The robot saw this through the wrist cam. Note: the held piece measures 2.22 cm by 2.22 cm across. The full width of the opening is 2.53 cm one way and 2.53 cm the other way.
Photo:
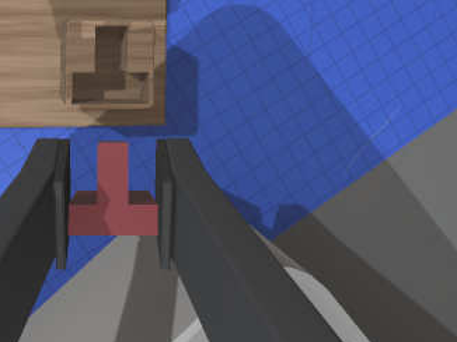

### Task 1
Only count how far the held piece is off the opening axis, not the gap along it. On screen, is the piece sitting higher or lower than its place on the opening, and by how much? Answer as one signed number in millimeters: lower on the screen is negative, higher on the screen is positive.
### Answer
-34.0 mm
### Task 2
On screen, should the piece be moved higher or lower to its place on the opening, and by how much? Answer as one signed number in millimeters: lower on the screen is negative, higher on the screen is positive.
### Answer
+34.0 mm
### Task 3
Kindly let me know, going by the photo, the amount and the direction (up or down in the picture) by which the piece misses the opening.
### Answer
Down, 34.0 mm
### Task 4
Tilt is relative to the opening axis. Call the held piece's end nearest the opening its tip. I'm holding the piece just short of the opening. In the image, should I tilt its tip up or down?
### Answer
Up
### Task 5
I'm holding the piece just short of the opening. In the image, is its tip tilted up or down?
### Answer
Down
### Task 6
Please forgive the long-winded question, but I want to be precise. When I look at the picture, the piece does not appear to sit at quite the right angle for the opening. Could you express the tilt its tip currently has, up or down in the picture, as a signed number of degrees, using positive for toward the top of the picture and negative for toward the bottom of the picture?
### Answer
-10°
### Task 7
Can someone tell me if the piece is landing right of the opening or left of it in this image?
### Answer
It's landing left of it.
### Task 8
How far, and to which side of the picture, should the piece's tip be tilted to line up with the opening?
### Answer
10° to the left
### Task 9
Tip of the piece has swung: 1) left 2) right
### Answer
2
